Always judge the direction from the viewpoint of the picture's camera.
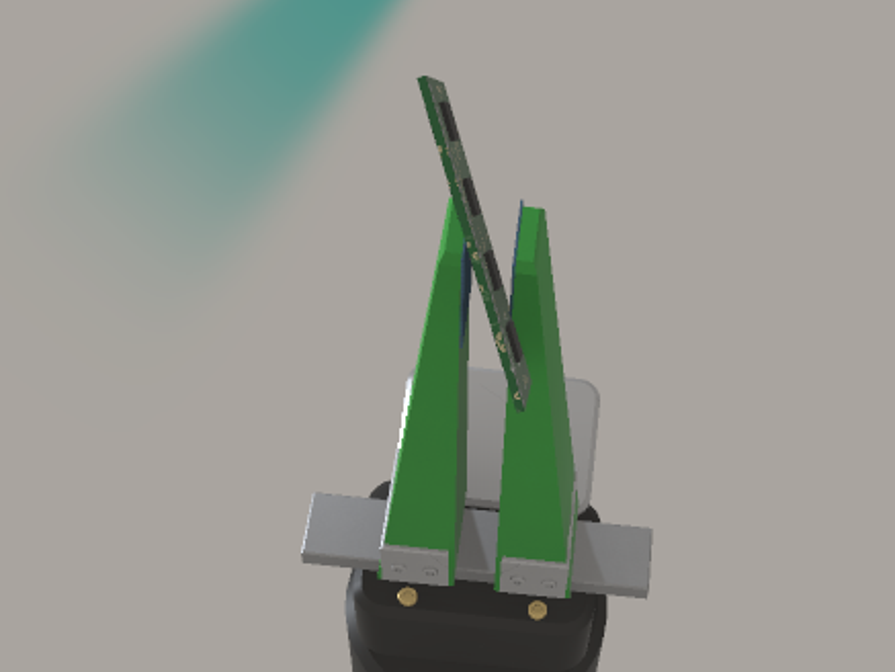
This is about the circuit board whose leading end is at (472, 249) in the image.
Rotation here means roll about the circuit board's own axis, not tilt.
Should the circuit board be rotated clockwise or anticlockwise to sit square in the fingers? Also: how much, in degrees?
22 degrees clockwise
